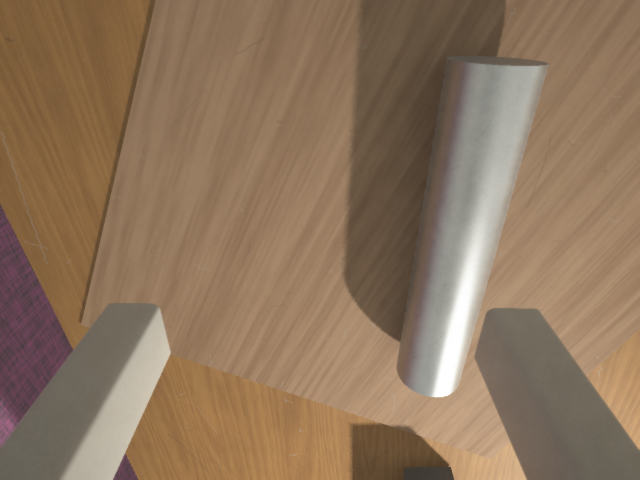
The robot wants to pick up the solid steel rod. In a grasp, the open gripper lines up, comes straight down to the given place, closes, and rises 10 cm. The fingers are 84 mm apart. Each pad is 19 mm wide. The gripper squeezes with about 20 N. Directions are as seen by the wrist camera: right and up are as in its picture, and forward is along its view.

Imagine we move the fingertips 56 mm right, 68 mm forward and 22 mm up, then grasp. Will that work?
Yes.

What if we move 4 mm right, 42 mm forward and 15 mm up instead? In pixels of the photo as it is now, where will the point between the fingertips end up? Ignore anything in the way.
(333, 264)

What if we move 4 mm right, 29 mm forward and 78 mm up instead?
(334, 83)

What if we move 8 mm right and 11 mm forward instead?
(348, 321)

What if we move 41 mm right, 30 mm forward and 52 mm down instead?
(439, 459)

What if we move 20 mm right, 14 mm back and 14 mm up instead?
(408, 284)

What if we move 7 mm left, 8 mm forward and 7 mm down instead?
(297, 347)

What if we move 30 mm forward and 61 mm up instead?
(321, 134)

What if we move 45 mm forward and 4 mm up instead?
(321, 292)
